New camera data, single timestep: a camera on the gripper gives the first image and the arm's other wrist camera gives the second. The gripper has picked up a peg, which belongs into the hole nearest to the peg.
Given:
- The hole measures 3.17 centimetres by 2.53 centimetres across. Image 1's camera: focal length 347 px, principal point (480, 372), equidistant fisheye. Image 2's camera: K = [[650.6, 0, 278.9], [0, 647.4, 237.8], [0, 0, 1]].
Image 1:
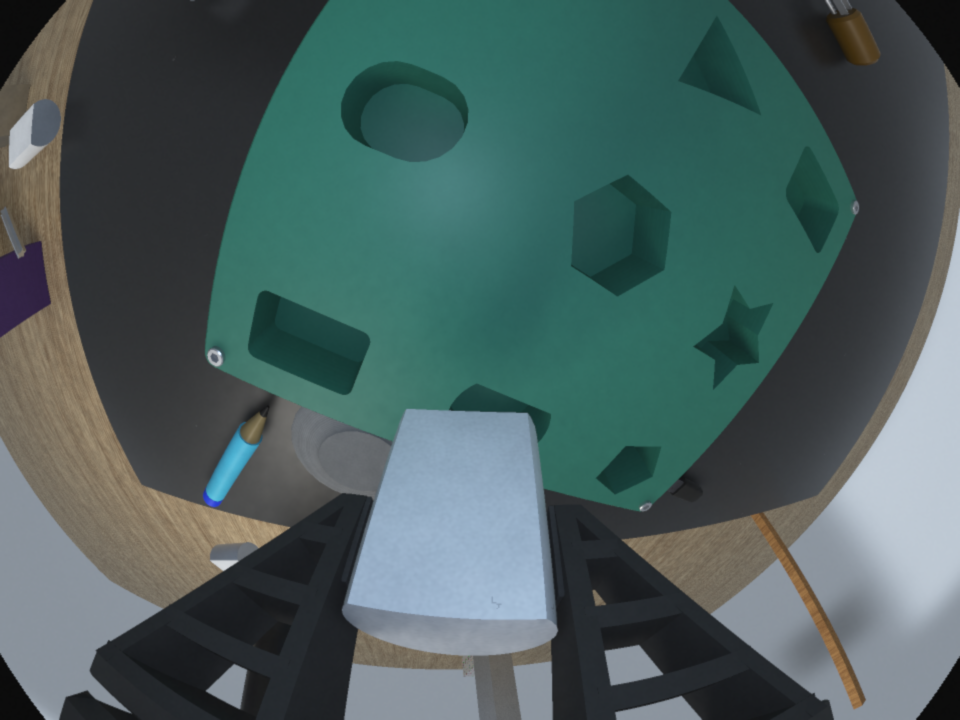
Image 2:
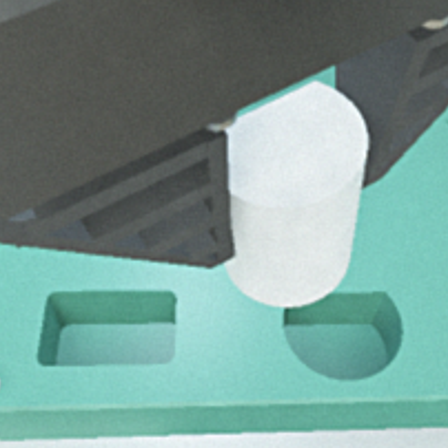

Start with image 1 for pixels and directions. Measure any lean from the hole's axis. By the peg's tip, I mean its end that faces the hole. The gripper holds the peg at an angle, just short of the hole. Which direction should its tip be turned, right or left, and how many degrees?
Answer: Left, 7 degrees
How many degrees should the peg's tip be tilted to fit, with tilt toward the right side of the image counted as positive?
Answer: -7°
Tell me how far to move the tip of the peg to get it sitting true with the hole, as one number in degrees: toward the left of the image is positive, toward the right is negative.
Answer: 7°
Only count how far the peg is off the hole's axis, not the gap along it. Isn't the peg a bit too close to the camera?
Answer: Yes
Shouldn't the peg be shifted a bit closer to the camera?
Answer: No
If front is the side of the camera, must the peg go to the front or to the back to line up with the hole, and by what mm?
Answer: To the back, 16.0 mm.
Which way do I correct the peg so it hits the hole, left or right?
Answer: right
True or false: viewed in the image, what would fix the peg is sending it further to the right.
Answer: True
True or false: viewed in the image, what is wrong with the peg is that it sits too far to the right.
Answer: False
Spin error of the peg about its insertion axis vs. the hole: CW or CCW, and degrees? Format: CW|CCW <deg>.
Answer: CCW 28
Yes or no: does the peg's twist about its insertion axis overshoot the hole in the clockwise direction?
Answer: No
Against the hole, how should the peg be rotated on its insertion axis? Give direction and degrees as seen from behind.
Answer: Clockwise 28°
